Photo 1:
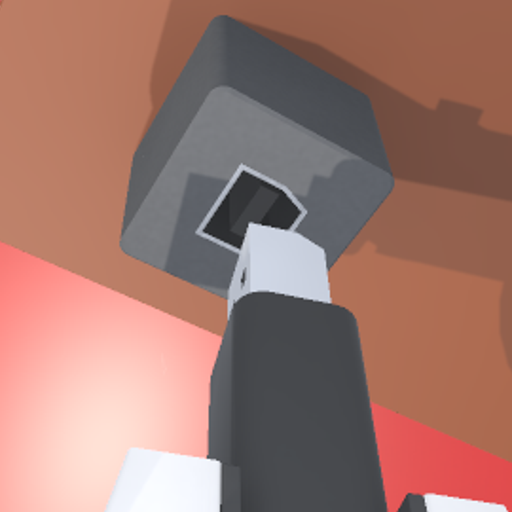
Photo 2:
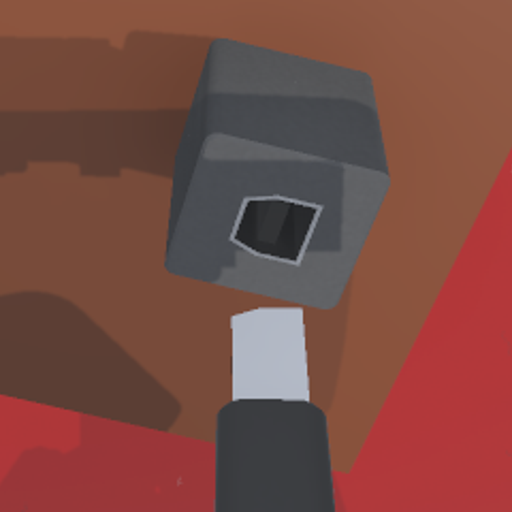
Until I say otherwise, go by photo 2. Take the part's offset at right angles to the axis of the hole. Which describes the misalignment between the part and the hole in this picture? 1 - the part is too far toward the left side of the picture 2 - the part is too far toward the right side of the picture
1

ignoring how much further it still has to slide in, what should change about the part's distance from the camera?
make it closer

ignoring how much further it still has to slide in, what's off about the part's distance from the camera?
it's too far

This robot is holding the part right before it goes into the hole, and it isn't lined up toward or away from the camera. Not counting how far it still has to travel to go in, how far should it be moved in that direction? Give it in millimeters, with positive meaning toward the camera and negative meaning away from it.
+2.9 mm

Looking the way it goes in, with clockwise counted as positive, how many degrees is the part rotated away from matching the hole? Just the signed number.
-16.4

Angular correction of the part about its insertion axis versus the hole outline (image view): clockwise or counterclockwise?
clockwise
